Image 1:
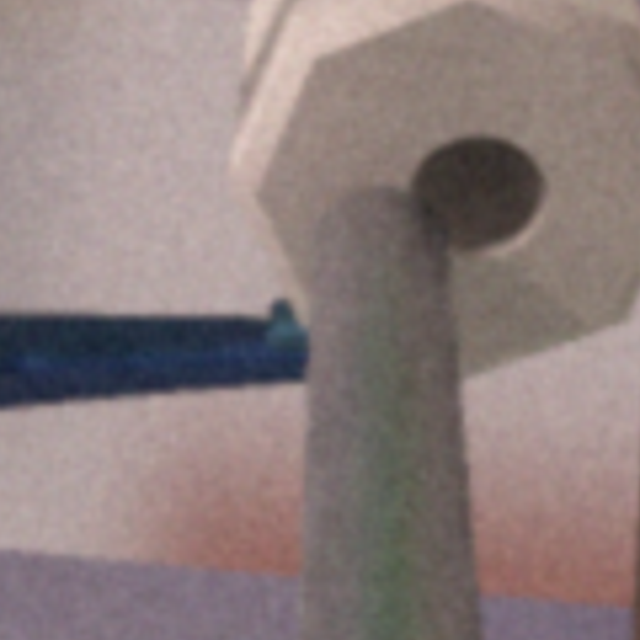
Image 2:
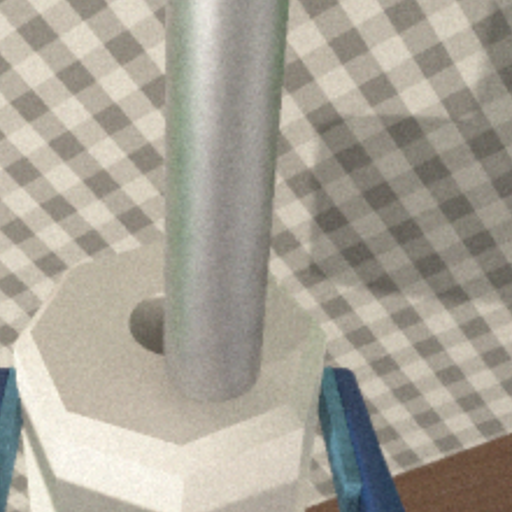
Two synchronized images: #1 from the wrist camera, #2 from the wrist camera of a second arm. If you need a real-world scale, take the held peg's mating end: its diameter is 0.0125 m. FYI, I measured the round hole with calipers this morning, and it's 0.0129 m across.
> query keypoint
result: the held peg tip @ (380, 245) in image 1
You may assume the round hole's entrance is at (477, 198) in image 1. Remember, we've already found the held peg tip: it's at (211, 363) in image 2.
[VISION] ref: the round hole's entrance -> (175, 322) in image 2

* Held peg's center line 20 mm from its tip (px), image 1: (383, 370)
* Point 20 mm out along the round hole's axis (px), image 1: (491, 317)
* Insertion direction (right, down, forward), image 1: [-0.01, -0.37, 0.93]
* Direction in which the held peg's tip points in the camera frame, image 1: [-0.01, -0.37, 0.93]
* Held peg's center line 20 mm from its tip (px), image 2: (217, 239)
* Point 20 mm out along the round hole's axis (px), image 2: (176, 204)
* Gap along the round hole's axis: 1 mm
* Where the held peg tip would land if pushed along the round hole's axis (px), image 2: (211, 370)
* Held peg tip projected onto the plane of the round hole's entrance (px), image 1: (380, 239)

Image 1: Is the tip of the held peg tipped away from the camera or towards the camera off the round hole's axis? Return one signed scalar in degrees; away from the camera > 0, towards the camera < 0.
0

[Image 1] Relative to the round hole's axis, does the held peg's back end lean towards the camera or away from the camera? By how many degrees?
0°

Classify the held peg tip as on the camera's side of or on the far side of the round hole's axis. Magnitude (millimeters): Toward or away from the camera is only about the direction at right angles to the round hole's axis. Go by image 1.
4 mm to the far side

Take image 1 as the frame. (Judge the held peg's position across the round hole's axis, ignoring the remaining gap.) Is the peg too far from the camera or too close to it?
Too far from the camera, by 4 mm.

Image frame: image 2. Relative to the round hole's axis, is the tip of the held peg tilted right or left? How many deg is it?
0°
